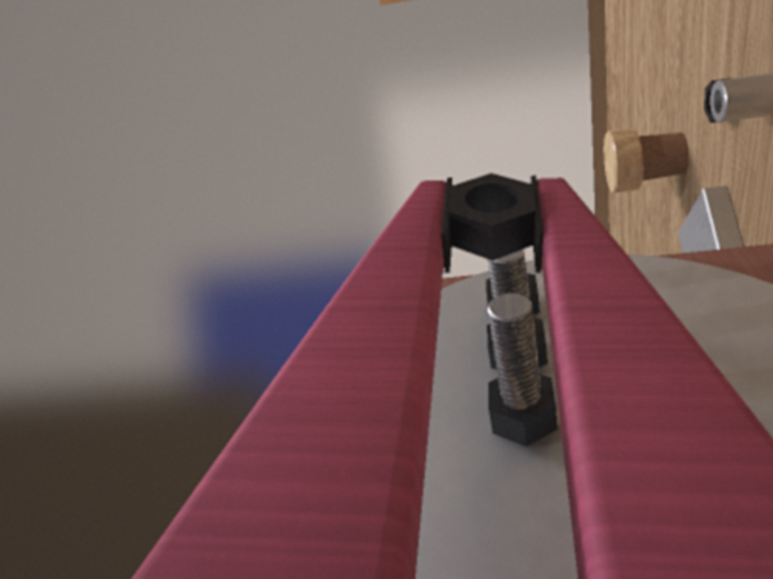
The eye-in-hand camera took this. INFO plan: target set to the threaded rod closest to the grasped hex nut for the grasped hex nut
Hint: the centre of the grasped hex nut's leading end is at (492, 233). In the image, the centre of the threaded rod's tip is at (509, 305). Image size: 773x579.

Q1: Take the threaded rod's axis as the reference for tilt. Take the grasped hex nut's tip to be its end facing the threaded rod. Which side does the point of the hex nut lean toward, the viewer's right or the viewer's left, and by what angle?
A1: The viewer's left, 6°
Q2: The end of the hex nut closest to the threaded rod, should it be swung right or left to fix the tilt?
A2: It should be swung right.
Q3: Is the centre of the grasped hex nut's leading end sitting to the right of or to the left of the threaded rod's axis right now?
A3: left
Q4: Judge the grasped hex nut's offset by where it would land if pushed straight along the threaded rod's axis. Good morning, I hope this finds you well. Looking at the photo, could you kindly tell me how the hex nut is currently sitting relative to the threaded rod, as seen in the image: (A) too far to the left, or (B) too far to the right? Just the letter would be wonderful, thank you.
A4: A
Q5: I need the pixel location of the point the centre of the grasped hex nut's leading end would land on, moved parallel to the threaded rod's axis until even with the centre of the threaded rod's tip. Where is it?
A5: (502, 311)
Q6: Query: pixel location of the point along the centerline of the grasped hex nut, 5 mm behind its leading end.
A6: (491, 212)
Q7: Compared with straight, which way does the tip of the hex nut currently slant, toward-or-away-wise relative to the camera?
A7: Away from the camera
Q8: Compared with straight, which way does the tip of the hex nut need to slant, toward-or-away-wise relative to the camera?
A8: Toward the camera
